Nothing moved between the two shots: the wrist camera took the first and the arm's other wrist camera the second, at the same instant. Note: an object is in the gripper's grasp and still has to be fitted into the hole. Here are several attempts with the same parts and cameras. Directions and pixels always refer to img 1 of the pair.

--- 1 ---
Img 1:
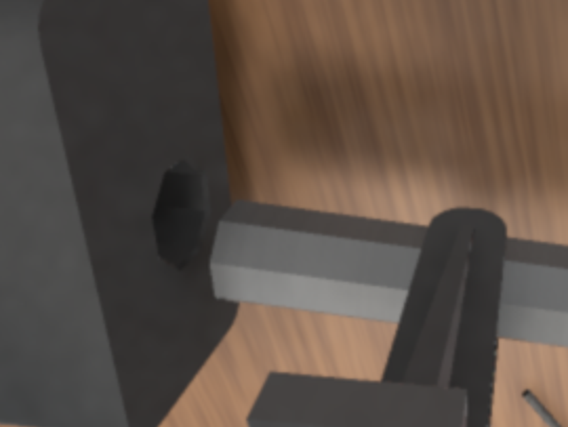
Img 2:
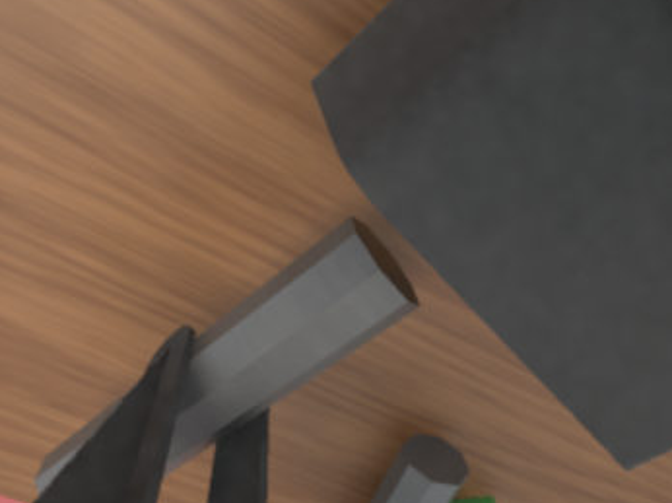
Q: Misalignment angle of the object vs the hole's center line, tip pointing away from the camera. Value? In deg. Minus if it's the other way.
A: -1
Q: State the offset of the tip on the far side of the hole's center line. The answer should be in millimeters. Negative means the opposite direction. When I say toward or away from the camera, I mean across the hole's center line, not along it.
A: 4
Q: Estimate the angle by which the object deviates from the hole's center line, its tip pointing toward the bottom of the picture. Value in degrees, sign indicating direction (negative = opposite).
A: -2

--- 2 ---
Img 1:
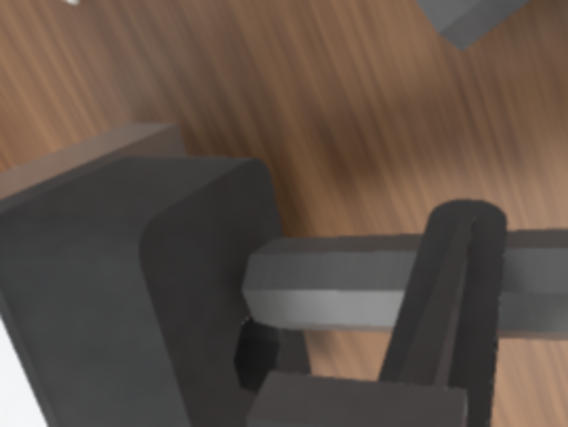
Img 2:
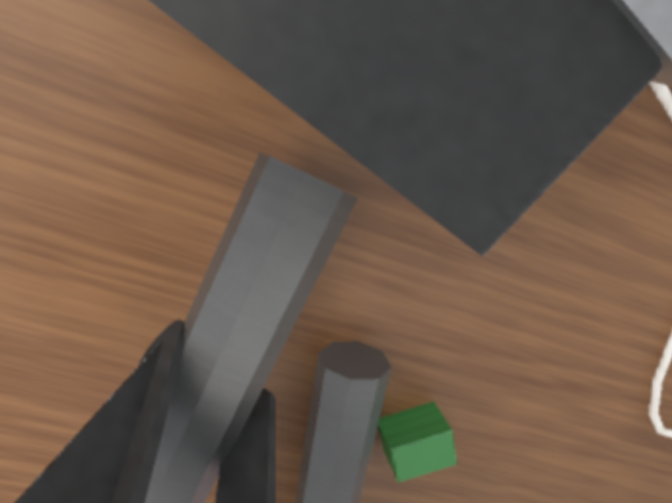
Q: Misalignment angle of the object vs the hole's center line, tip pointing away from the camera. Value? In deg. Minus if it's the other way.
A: 14
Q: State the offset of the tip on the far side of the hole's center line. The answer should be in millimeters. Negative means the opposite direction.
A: -13
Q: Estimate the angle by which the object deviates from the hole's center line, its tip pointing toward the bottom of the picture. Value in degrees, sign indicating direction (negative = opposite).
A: 1

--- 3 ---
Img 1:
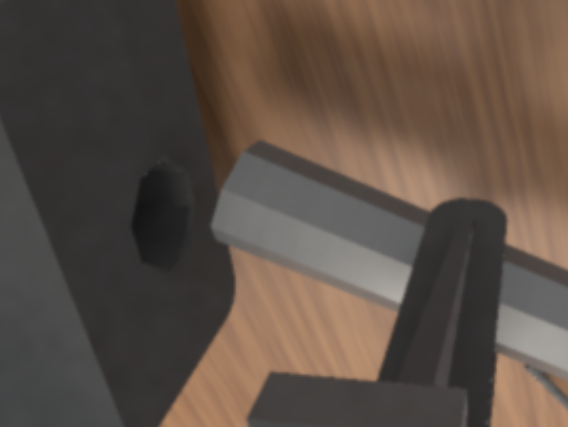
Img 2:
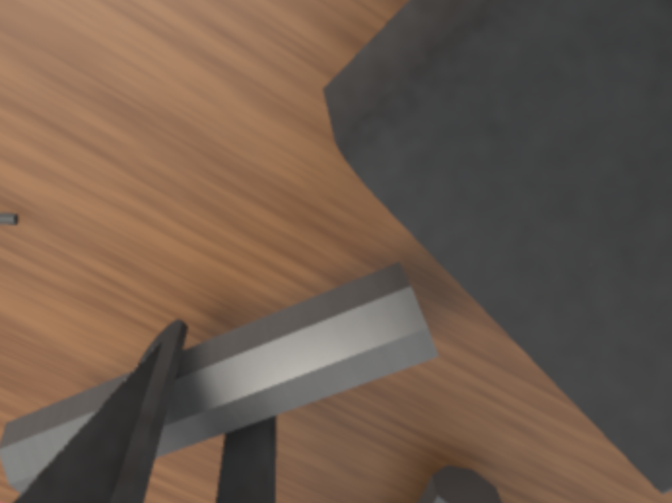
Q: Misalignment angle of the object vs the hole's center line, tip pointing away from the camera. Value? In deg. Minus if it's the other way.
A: -9
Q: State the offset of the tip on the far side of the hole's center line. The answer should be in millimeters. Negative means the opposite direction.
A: 0
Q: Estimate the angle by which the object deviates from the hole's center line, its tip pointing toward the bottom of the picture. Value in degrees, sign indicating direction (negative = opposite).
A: -18

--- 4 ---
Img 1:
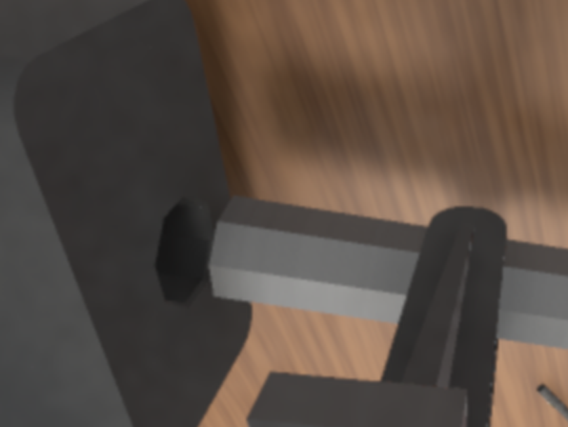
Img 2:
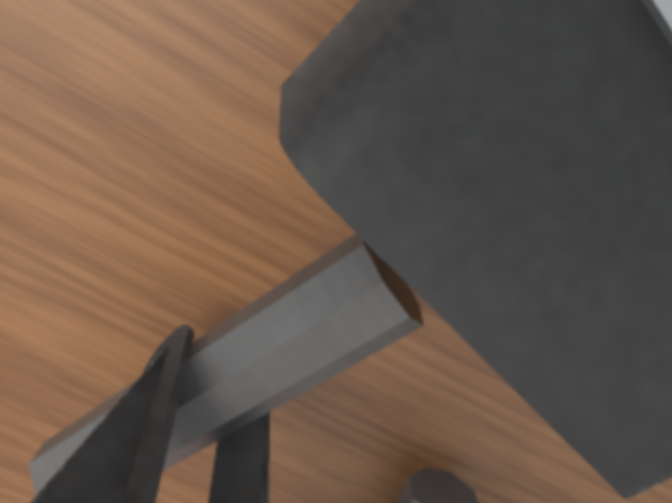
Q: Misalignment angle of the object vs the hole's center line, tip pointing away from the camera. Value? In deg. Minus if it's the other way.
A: -6
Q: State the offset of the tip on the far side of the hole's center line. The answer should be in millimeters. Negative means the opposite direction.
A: 2
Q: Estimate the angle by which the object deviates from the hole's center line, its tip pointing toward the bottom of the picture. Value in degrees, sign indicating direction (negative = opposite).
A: -4

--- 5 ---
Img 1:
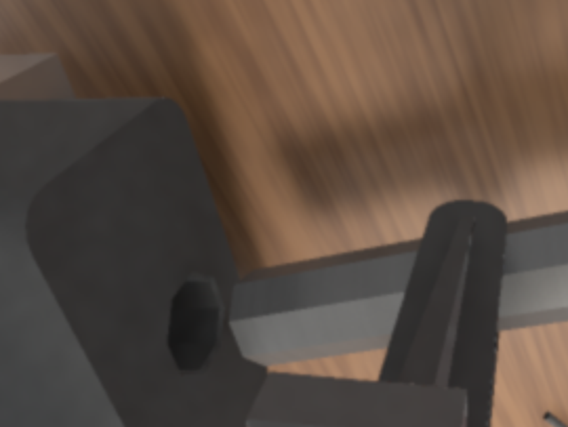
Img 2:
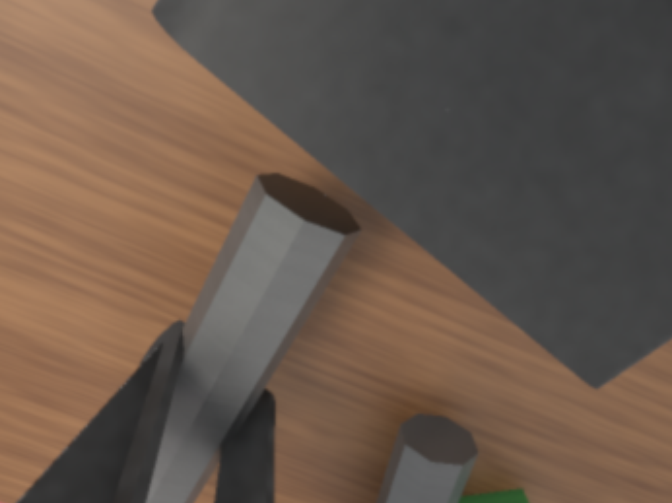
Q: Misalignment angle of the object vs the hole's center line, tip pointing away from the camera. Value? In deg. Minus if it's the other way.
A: 9
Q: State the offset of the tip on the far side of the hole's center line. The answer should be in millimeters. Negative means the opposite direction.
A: 3
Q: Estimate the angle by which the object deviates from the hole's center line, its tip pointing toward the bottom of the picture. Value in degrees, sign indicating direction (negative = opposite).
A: 9
